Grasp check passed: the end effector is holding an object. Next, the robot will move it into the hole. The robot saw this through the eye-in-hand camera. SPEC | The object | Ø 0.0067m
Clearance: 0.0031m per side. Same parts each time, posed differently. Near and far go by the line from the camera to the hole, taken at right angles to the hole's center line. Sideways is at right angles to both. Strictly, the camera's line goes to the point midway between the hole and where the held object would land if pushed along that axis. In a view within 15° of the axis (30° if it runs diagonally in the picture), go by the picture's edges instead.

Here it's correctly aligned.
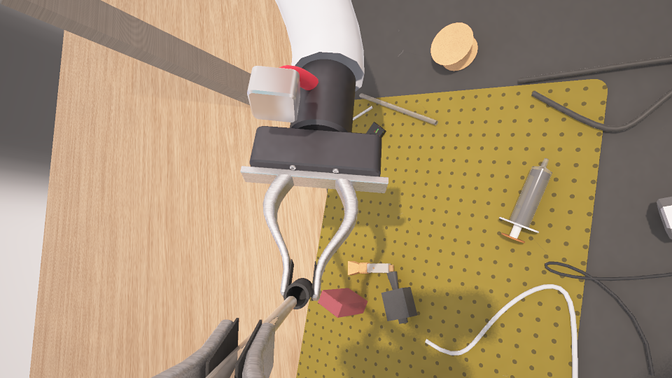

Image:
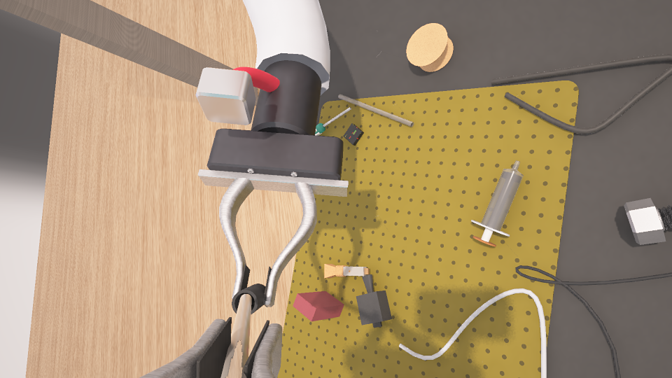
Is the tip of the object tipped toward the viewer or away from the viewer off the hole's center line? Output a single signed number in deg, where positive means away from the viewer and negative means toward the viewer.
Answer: 11

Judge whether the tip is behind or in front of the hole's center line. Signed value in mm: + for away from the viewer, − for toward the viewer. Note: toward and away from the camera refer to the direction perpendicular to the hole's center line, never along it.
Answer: -8

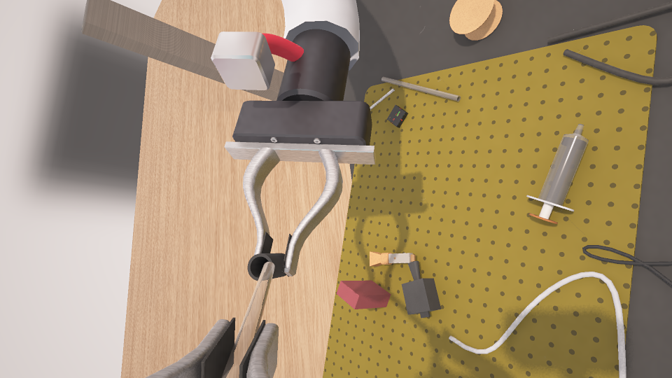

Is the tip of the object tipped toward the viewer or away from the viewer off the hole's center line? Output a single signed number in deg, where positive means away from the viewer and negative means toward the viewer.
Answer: 16

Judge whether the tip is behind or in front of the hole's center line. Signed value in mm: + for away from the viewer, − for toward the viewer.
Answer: -8

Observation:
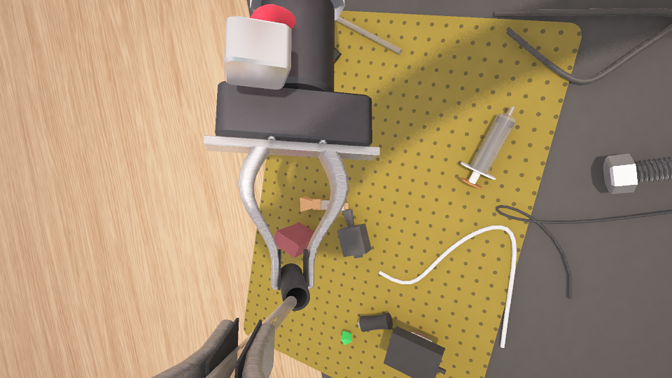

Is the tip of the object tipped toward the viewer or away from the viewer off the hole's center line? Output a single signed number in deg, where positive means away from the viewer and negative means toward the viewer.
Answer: 20

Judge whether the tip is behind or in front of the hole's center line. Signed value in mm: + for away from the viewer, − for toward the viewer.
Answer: 0

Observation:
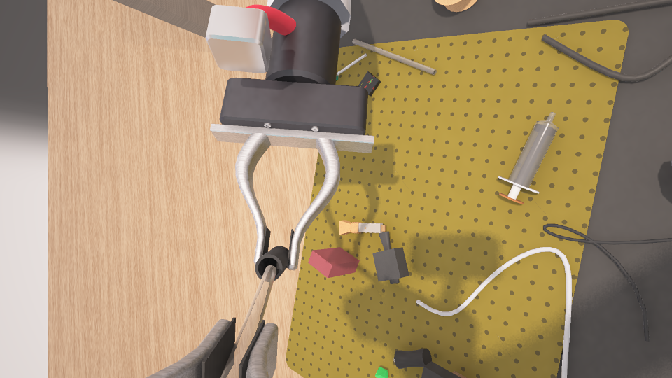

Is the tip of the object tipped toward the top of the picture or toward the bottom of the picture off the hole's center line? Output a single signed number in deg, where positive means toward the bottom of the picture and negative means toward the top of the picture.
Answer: -3

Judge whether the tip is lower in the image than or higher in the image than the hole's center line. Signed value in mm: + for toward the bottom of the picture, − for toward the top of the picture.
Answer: 1

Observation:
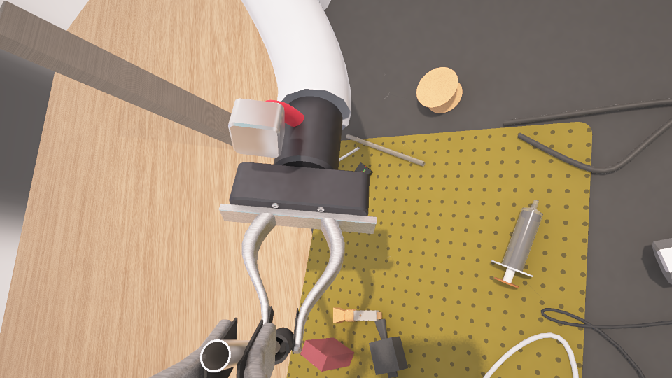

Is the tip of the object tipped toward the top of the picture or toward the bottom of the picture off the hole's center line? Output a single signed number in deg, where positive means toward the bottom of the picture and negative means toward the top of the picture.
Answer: 7

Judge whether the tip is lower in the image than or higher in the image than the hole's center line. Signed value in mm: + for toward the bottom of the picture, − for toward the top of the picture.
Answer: -2

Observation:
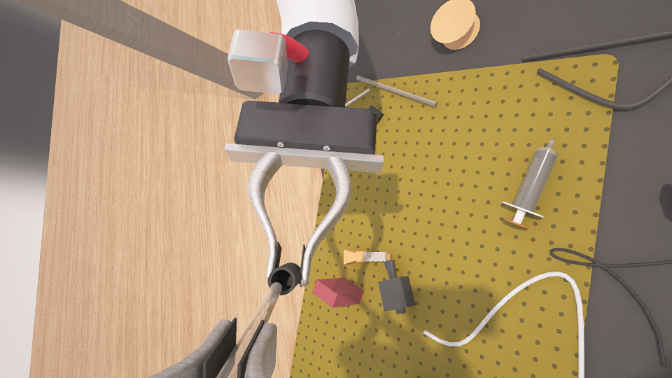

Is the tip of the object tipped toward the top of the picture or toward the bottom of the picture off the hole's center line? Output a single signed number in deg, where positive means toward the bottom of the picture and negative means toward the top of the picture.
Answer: -4

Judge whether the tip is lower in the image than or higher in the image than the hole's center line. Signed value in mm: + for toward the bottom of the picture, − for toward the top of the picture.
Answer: 4
